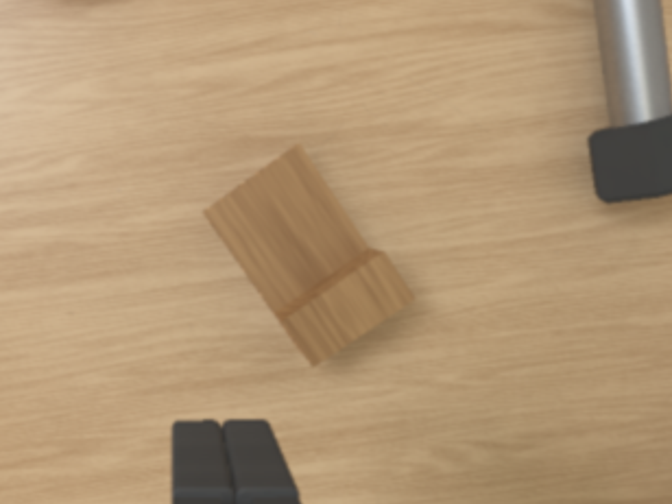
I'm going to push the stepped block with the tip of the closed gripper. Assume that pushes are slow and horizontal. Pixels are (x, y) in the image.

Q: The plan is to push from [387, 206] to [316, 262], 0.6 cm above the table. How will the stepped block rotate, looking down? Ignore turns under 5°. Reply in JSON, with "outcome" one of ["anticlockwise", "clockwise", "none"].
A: {"outcome": "none"}
